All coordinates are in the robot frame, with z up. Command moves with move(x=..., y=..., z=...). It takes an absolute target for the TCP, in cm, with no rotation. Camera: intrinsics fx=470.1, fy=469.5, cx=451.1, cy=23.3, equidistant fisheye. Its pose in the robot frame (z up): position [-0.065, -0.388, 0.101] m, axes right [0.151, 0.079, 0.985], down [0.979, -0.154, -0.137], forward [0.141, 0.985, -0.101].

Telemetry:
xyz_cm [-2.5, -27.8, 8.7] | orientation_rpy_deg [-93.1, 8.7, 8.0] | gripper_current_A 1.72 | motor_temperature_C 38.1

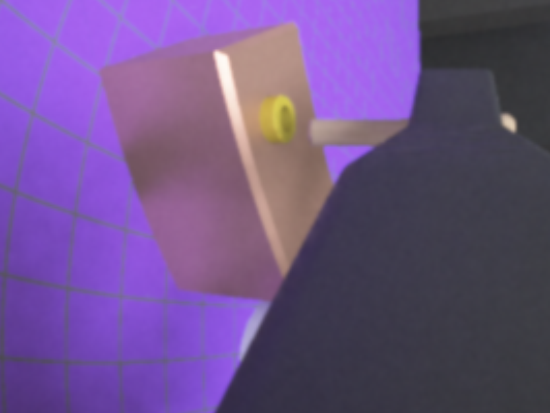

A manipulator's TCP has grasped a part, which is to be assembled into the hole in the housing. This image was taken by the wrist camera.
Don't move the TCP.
move(x=-2.5, y=-27.8, z=8.7)

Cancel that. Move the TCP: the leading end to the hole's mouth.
move(x=-2.7, y=-27.2, z=7.9)
